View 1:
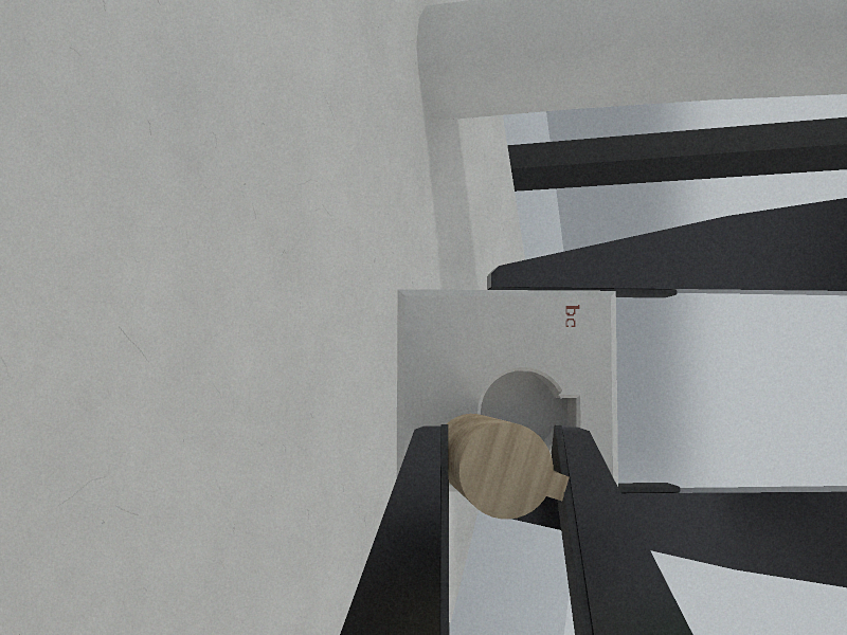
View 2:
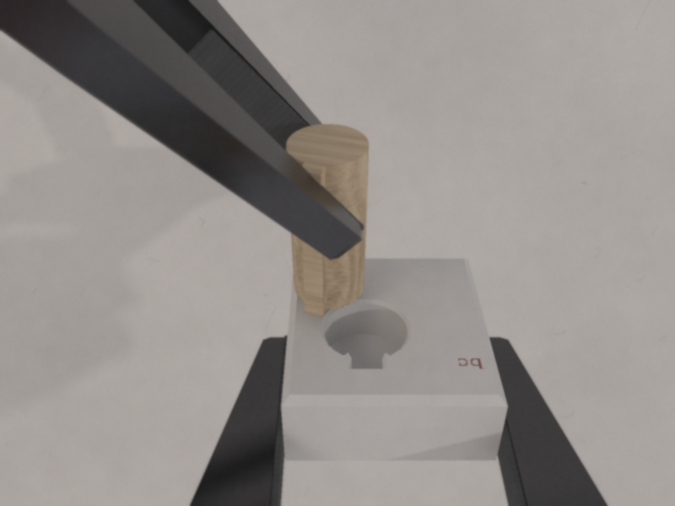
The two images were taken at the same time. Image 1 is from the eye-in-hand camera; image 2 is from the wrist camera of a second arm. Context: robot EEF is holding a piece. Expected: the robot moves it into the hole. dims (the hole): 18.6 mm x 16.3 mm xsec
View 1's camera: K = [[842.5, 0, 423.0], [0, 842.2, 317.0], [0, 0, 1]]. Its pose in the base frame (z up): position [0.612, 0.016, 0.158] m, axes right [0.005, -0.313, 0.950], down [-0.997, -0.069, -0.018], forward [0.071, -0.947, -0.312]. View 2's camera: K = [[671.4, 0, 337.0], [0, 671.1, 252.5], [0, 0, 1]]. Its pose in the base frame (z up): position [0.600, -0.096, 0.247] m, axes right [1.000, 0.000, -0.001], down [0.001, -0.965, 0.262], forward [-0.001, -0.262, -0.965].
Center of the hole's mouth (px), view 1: [523, 413]
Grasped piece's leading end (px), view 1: [472, 451]
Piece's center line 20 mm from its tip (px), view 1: [491, 462]
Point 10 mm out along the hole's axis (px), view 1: [531, 415]
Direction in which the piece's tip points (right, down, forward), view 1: [-0.10, 0.07, 0.99]
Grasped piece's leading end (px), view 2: [329, 284]
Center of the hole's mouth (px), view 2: [365, 327]
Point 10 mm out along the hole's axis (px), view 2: [366, 287]
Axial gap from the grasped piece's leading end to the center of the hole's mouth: 2.7 mm
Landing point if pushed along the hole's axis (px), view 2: [329, 294]
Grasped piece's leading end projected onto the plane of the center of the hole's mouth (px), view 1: [470, 450]
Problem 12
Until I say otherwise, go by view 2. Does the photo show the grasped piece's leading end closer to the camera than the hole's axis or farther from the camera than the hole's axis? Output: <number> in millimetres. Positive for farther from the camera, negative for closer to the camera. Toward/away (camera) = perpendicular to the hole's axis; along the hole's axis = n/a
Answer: 10.0
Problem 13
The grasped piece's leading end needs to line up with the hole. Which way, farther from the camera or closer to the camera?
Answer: Closer
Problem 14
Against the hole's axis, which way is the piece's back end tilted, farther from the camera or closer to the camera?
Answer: Closer
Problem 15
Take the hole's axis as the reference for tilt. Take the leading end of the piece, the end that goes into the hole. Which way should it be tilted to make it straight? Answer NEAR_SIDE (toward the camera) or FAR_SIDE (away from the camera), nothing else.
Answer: NEAR_SIDE
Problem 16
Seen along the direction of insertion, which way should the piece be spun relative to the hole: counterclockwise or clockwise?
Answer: It should be spun counterclockwise.
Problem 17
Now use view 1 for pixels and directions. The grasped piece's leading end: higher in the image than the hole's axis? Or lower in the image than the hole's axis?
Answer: Lower
